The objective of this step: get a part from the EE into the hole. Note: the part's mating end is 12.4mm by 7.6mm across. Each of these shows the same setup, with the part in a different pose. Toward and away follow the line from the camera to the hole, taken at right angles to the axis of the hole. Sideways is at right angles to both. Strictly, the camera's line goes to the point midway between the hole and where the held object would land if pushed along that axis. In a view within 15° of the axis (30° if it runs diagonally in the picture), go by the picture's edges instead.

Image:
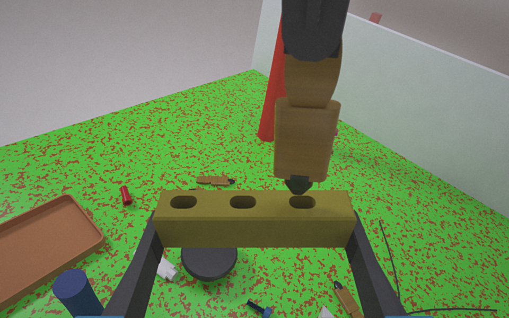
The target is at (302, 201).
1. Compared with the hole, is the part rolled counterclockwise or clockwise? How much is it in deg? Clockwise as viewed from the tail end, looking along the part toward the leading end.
Clockwise, 9.3°
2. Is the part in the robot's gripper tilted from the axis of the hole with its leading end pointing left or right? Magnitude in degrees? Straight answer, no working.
Right, 1.8°
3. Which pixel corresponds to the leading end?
(297, 192)
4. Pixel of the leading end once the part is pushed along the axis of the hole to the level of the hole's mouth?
(295, 203)

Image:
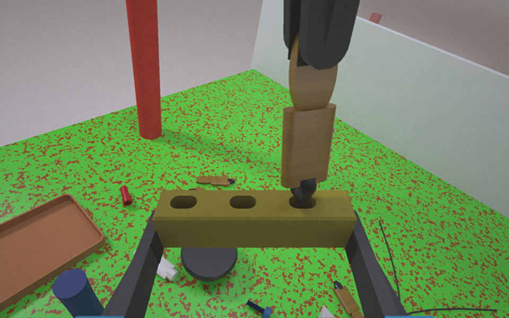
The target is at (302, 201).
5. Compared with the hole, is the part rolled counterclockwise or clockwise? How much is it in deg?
Counterclockwise, 18.2°
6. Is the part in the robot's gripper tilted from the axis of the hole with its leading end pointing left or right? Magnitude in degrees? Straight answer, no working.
Right, 4.6°
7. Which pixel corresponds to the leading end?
(302, 200)
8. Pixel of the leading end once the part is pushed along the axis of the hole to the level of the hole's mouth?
(302, 201)

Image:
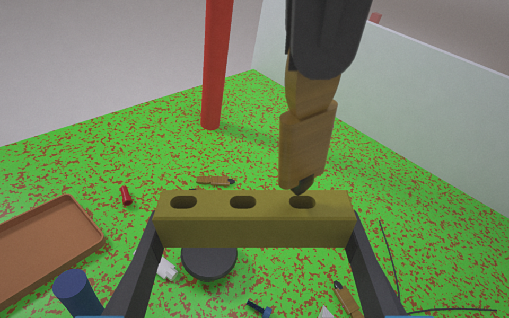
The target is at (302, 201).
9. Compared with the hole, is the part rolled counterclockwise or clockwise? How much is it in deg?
Counterclockwise, 27.9°
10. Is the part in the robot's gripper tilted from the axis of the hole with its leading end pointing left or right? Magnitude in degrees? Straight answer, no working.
Right, 1.6°
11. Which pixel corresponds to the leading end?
(299, 191)
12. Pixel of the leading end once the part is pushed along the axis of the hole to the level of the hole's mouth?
(297, 200)

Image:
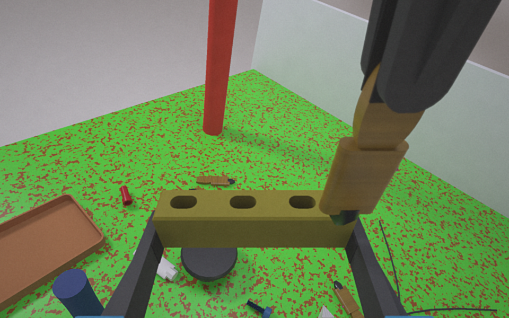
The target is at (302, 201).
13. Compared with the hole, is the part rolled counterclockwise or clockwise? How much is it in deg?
Counterclockwise, 2.1°
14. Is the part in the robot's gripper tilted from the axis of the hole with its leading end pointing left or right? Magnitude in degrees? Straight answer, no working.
Left, 2.1°
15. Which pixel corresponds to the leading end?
(339, 222)
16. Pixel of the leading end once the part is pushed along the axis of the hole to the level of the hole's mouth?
(338, 224)

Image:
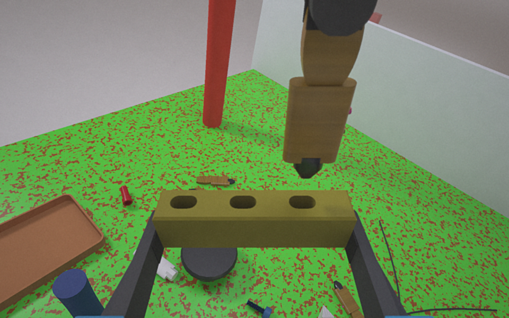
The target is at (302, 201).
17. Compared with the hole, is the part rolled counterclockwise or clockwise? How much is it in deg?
0.0°
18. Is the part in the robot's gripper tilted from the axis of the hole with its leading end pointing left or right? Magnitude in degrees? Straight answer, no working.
0.0°
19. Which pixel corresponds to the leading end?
(305, 176)
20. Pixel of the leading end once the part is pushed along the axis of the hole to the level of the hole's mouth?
(301, 197)

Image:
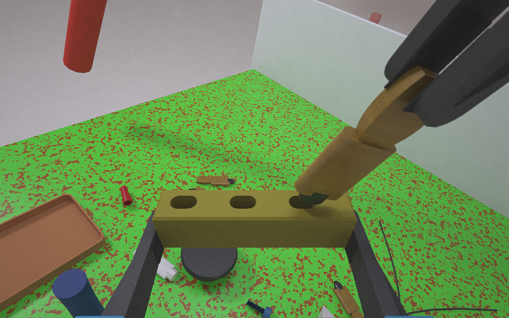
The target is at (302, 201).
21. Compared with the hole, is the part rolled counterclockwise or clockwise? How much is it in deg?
Counterclockwise, 3.8°
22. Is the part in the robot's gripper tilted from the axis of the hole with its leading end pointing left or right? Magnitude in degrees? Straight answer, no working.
Left, 23.7°
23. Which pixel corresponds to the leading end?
(303, 202)
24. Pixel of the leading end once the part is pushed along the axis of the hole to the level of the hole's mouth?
(303, 205)

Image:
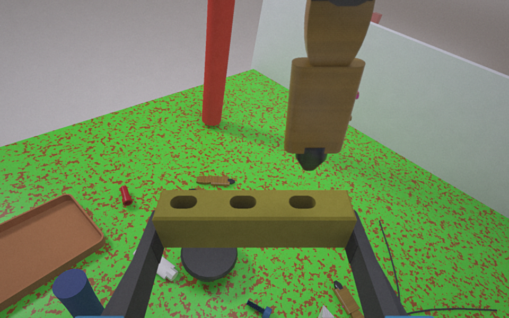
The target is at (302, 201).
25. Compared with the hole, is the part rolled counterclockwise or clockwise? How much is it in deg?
0.0°
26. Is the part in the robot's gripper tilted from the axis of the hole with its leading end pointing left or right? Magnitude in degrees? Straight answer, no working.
0.0°
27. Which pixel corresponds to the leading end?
(308, 168)
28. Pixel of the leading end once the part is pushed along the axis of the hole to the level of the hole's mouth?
(302, 201)

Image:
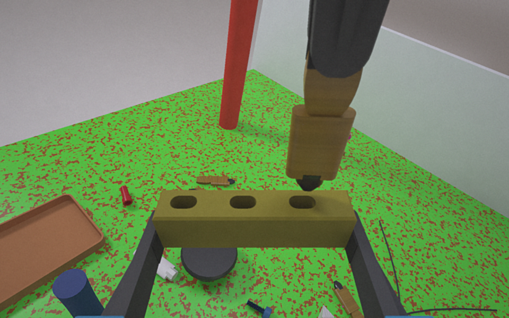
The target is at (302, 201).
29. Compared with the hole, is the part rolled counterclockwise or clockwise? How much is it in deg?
Clockwise, 4.5°
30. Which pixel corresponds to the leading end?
(307, 188)
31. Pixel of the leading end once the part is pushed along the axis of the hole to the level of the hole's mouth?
(306, 194)
